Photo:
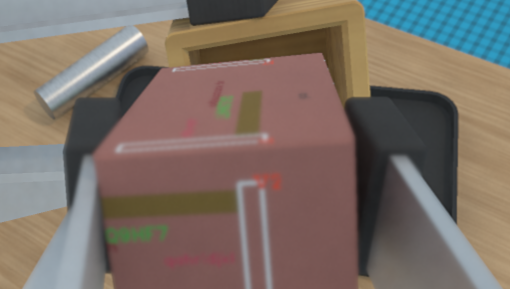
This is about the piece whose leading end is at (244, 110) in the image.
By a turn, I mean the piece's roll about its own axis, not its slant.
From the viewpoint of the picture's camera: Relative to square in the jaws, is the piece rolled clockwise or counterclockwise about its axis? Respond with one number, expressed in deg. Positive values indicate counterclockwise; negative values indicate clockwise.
7

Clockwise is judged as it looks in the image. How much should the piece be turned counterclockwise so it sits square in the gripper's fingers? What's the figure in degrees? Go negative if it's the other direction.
-7

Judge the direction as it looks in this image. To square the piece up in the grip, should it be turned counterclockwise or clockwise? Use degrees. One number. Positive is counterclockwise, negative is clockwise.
-7

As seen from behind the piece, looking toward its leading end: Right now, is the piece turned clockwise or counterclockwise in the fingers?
Counterclockwise
